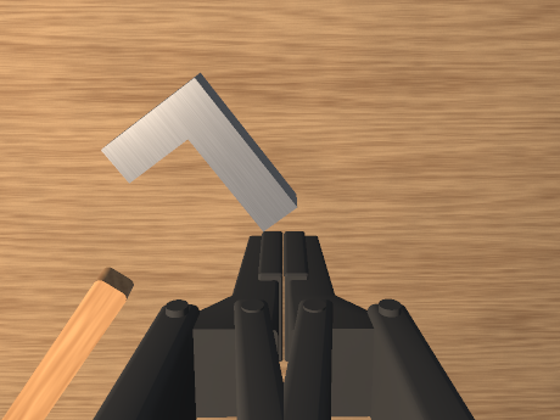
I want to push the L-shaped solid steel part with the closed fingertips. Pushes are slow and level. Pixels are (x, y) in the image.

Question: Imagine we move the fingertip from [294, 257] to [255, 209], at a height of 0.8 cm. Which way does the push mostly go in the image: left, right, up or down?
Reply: up

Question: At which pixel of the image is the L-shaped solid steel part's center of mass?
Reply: [205, 147]

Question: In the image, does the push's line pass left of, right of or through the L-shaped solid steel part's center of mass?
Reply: Through it

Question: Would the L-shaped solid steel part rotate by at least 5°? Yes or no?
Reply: No
